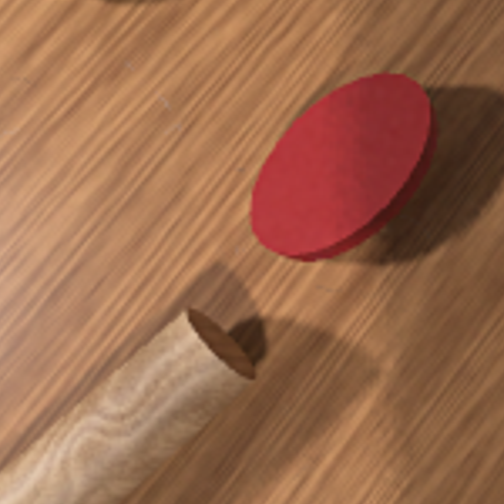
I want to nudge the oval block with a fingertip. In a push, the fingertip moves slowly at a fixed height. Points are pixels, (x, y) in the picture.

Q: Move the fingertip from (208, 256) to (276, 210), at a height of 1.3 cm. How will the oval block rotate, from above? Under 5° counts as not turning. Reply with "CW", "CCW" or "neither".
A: neither
